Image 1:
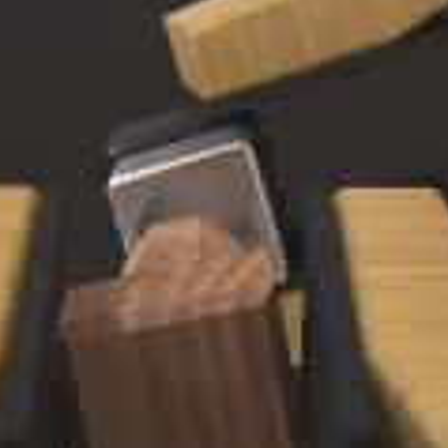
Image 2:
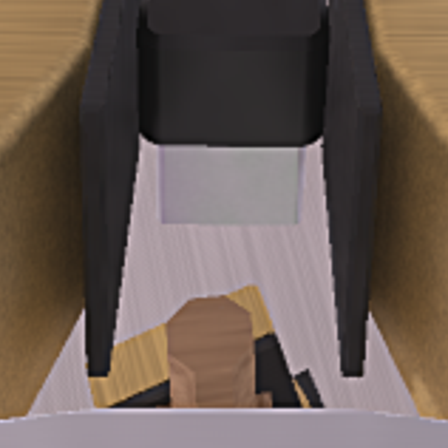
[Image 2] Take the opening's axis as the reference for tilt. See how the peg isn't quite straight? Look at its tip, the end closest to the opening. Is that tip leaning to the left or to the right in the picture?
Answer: Left
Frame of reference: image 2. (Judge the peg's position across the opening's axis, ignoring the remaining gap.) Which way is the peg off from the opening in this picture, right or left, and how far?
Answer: Left, 2 mm
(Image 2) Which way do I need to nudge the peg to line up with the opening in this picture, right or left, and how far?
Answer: Right, 2 mm
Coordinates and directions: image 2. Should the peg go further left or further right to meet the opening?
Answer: right
